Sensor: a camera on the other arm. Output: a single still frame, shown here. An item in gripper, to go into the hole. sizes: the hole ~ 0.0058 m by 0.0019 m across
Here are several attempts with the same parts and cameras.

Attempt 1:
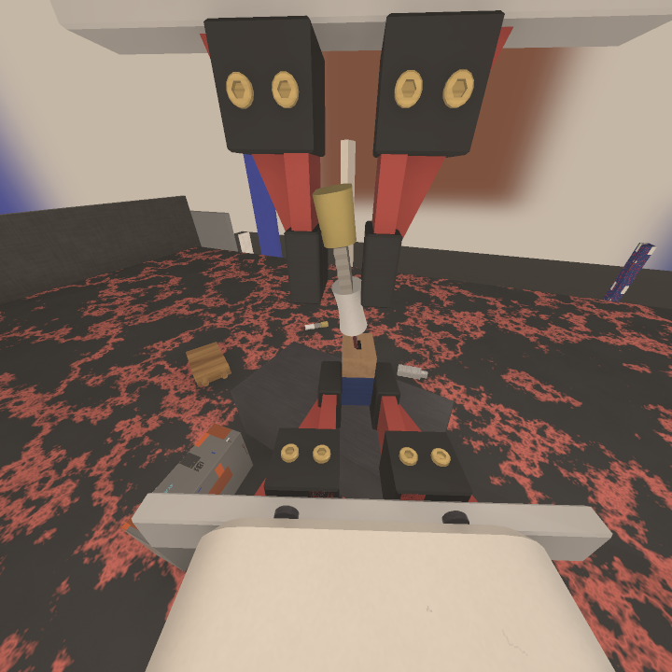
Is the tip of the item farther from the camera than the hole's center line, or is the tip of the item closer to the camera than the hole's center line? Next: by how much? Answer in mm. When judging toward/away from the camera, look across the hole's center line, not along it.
3 mm closer
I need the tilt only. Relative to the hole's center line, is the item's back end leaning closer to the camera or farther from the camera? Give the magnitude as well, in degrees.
7 deg closer
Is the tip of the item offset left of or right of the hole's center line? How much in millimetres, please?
1 mm left
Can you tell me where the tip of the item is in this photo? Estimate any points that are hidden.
(355, 343)
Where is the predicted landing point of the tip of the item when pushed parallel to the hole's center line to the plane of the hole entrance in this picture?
(355, 350)

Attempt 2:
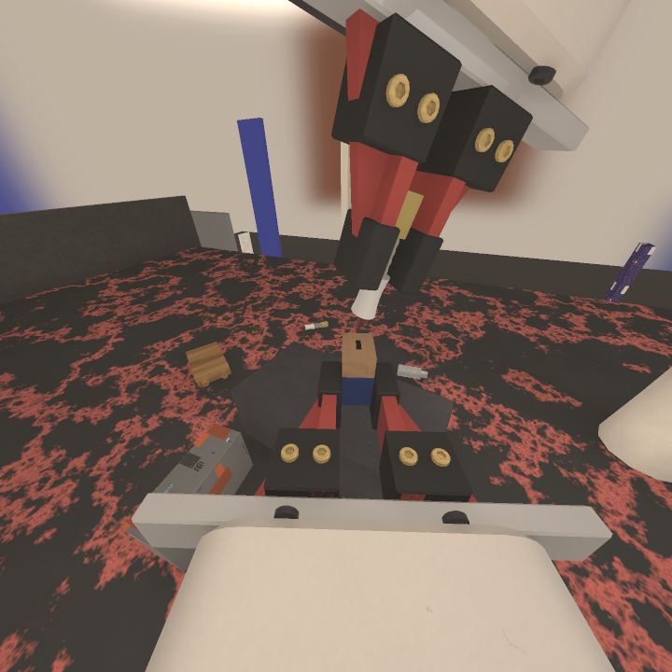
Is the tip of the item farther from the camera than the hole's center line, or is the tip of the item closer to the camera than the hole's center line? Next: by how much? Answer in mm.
6 mm farther
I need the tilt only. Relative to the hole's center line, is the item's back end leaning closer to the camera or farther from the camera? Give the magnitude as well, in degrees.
3 deg farther
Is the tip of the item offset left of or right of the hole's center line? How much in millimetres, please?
1 mm left
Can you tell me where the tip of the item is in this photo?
(356, 329)
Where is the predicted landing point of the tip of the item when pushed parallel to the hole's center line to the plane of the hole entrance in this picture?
(356, 335)

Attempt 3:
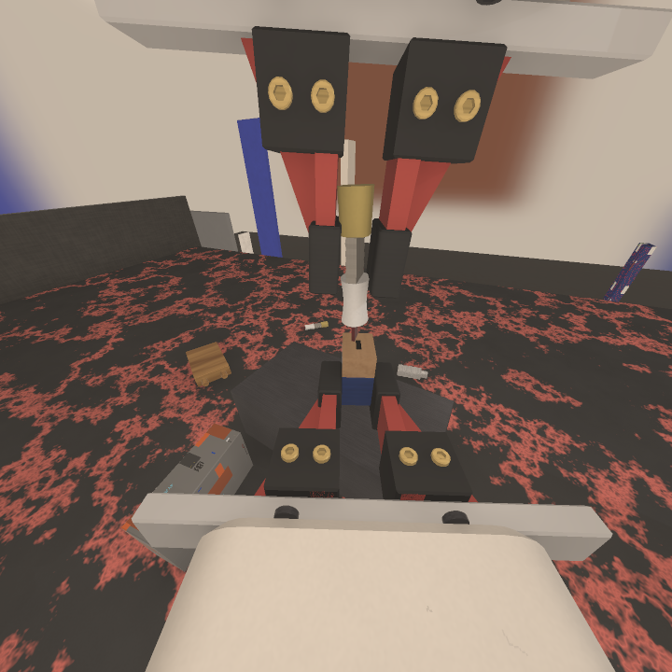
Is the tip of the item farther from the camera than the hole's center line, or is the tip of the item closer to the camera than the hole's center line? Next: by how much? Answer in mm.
1 mm farther
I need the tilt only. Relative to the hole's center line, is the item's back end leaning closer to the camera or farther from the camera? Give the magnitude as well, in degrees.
0 deg
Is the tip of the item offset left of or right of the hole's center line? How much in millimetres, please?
2 mm left
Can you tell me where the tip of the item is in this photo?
(354, 337)
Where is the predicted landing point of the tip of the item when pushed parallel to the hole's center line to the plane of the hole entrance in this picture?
(354, 343)

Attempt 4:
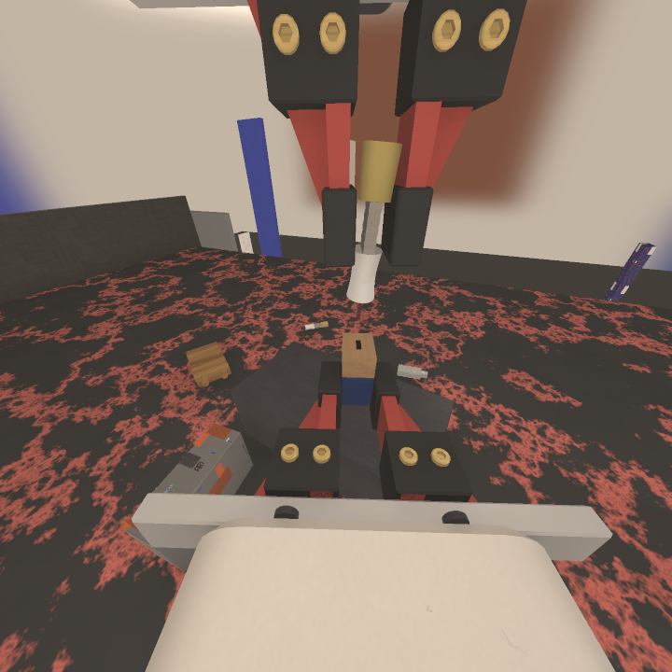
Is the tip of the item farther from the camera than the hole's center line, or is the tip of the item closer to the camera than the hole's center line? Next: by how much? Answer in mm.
1 mm farther
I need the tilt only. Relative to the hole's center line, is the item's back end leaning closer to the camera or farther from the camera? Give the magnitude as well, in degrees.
1 deg closer
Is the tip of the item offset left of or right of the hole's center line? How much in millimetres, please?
1 mm left
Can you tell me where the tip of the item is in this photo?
(357, 316)
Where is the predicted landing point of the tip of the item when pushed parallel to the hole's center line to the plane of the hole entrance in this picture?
(355, 342)

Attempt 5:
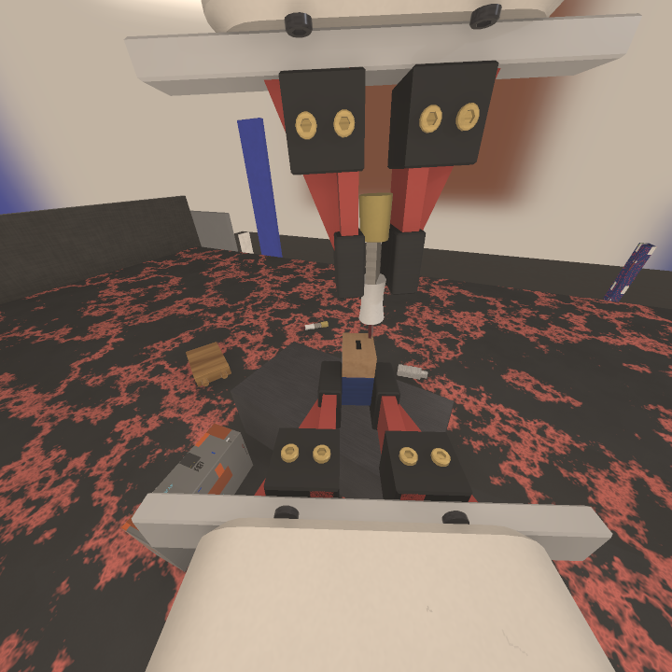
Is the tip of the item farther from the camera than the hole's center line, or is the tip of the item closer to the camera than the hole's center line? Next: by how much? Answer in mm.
7 mm farther
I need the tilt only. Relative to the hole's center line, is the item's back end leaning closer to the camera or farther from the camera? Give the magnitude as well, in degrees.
1 deg closer
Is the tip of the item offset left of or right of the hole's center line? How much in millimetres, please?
4 mm right
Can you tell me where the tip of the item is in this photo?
(370, 335)
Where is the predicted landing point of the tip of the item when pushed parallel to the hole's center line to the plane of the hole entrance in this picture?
(370, 335)

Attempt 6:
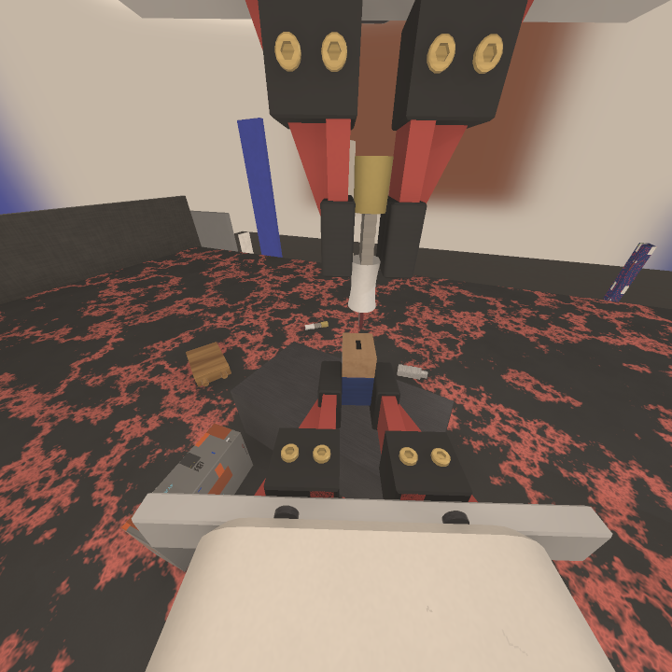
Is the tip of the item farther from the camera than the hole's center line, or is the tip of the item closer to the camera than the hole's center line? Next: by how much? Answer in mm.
0 mm
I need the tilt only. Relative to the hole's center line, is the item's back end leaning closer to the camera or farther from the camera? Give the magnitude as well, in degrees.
0 deg
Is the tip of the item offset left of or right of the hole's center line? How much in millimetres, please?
0 mm
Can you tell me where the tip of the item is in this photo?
(360, 325)
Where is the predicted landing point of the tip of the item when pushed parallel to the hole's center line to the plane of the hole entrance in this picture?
(358, 344)

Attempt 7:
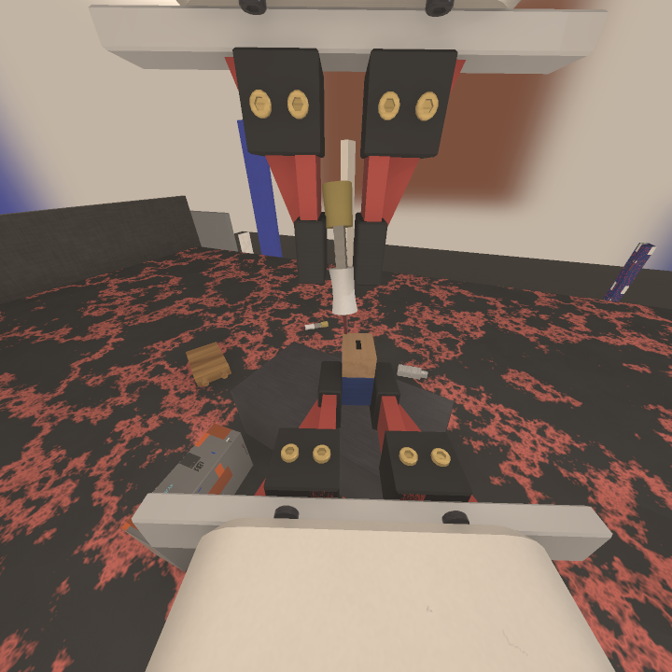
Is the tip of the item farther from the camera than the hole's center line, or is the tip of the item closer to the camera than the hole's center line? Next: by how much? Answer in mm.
2 mm farther
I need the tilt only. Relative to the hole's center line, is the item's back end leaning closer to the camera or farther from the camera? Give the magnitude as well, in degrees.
15 deg farther
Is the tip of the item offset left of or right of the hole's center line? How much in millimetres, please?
5 mm left
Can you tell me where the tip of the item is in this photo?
(346, 332)
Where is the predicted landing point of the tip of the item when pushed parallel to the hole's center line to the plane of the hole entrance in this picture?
(345, 340)

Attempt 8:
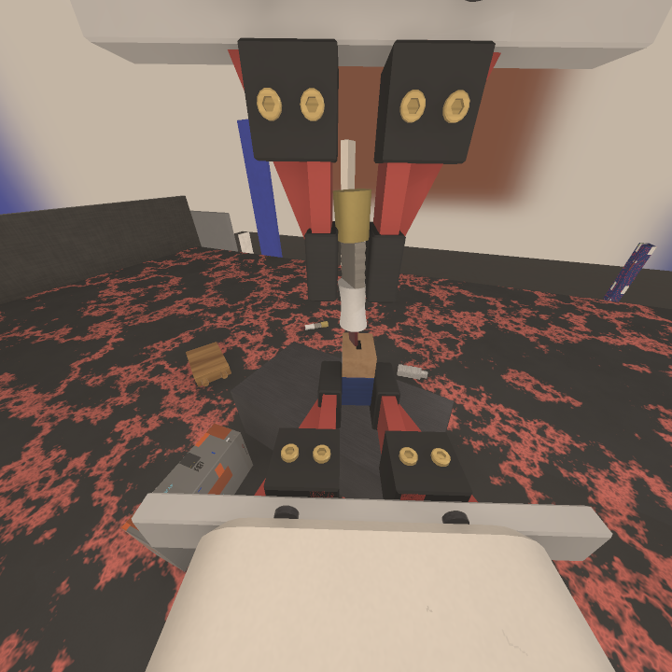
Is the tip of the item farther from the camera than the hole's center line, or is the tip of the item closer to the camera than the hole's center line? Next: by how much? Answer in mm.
1 mm closer
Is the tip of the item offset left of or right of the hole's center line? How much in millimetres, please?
2 mm left
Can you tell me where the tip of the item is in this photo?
(353, 342)
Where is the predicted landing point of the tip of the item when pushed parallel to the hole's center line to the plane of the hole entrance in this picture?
(353, 345)
